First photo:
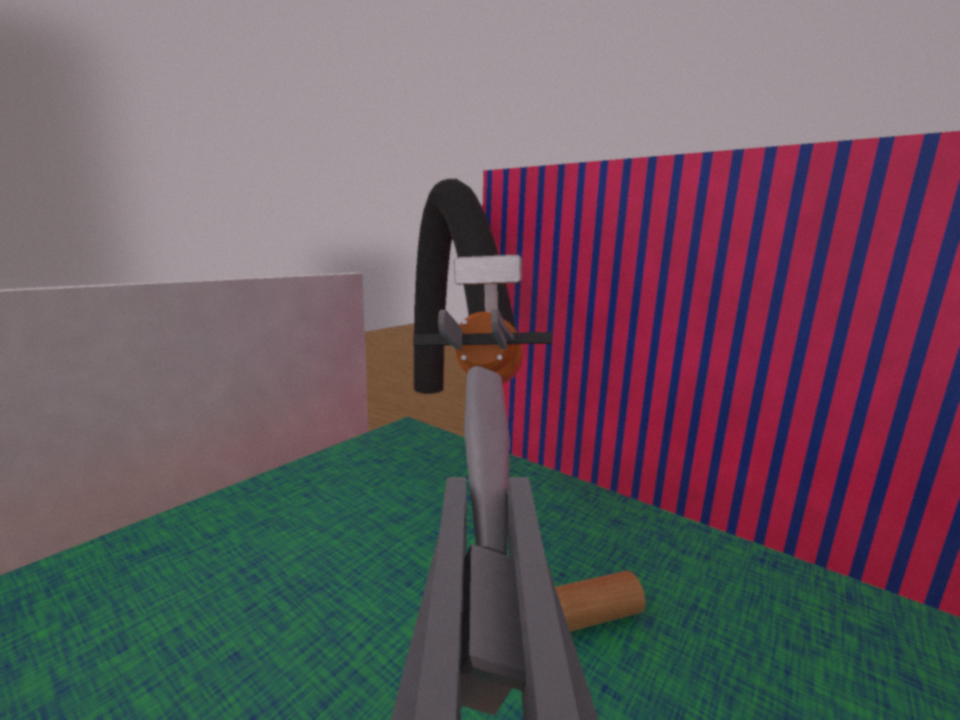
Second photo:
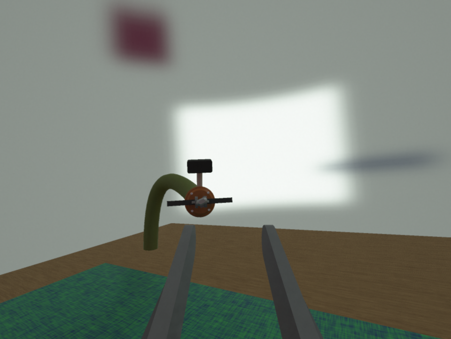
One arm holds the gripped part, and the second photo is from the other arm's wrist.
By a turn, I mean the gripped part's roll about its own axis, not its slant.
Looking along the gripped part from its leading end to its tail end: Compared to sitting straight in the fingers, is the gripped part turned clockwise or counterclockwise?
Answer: counterclockwise
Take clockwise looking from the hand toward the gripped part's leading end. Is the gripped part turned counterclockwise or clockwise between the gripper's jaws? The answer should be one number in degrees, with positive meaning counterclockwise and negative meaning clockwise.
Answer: -22.6
